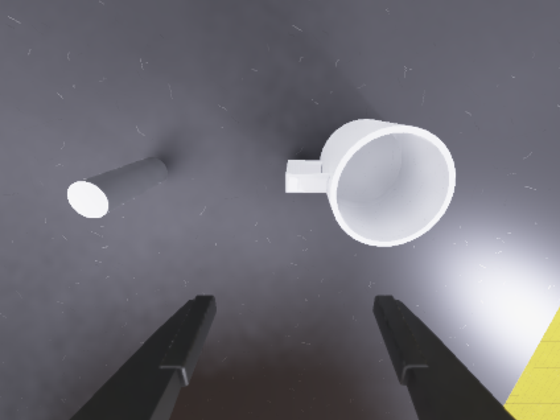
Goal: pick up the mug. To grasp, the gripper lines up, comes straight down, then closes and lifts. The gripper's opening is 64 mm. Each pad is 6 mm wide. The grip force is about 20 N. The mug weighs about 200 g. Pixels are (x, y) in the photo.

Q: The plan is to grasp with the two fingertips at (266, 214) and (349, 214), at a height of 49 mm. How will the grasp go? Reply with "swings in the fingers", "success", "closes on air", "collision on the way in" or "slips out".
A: collision on the way in
